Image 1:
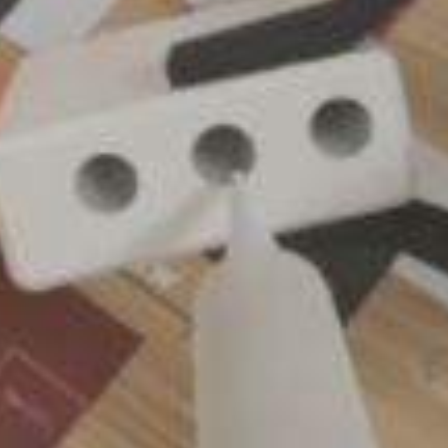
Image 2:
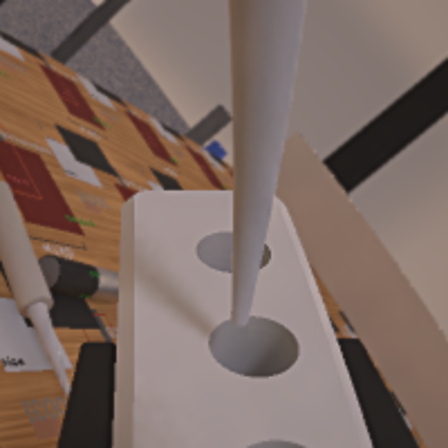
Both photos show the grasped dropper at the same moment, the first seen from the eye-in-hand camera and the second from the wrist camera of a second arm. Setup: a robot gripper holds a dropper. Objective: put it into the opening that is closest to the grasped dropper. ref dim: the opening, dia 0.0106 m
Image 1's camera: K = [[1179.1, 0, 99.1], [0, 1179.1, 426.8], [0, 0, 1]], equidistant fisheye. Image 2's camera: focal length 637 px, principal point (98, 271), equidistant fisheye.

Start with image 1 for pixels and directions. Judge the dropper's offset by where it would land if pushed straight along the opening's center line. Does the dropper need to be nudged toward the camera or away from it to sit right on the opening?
Toward it
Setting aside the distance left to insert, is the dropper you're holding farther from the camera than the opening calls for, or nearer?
Farther
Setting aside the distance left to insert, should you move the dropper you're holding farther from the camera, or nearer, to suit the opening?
Nearer
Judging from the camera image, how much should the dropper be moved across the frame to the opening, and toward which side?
1 mm toward the left
